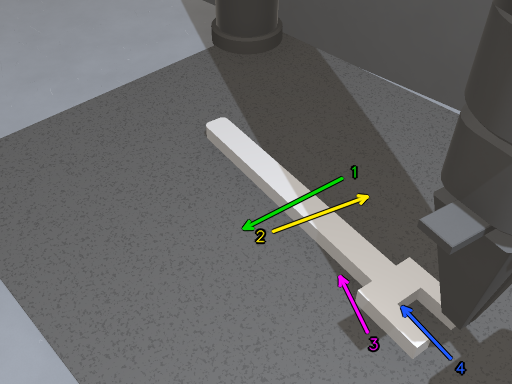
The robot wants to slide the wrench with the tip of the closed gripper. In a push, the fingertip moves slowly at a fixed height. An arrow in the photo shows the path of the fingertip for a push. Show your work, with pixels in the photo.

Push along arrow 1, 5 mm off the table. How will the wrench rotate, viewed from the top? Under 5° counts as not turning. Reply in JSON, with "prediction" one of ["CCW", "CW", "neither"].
Center of mass: (316, 218)
Path: (342, 178) to (244, 228)
Looking along the push, its line passes 27 mm right of the center of mass.
Pushing on the right turns it counterclockwise.
Answer: {"prediction": "CCW"}
